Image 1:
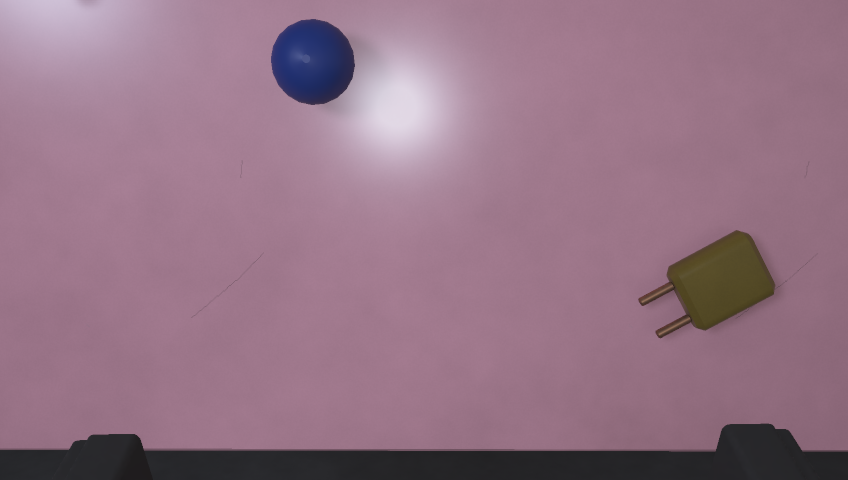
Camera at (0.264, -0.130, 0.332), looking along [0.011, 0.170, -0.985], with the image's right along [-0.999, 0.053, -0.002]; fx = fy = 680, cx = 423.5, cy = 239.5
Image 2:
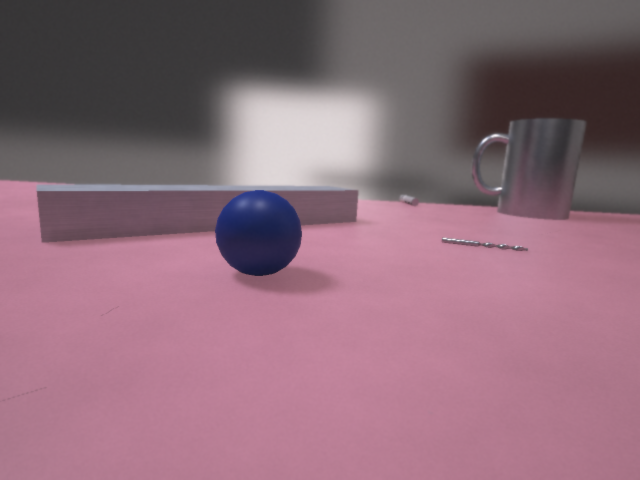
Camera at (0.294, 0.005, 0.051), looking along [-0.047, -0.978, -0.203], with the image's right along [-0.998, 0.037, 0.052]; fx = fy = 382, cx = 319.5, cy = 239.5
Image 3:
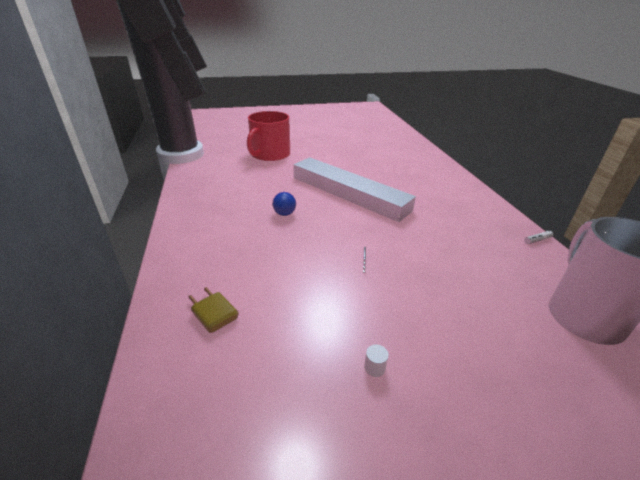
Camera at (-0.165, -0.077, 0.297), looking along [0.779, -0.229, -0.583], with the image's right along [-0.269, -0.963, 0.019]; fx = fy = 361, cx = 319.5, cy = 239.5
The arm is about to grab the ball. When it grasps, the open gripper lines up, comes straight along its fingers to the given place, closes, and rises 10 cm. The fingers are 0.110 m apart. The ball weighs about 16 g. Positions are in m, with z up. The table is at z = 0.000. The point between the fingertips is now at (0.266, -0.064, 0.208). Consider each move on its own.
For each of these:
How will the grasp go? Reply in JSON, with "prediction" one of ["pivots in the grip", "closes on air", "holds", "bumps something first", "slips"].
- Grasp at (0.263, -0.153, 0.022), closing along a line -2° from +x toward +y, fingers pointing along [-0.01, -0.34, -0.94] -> {"prediction": "bumps something first"}
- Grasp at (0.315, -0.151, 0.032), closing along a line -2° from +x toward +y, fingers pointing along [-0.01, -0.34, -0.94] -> {"prediction": "slips"}
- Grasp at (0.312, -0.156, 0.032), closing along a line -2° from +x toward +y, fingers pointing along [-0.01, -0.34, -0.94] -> {"prediction": "slips"}
